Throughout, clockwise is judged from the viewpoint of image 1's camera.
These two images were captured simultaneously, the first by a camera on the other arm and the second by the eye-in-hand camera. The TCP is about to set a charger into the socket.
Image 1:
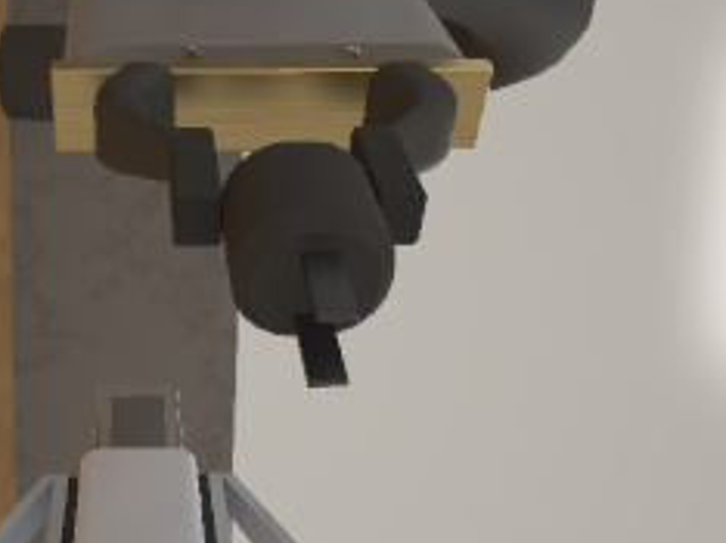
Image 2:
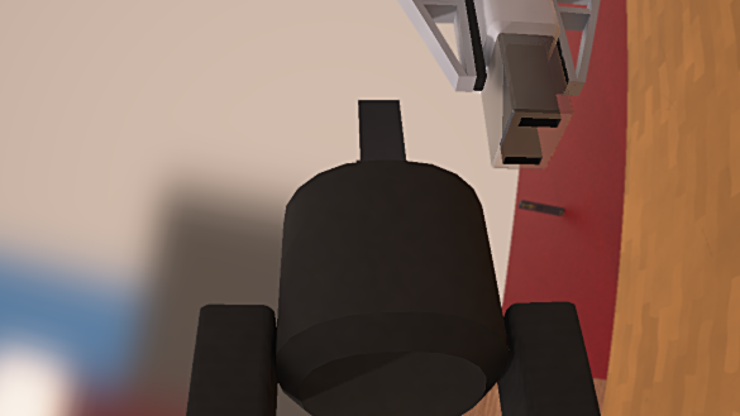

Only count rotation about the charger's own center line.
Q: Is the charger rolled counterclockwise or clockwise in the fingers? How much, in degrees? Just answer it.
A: 0°

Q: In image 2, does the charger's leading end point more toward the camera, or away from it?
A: away
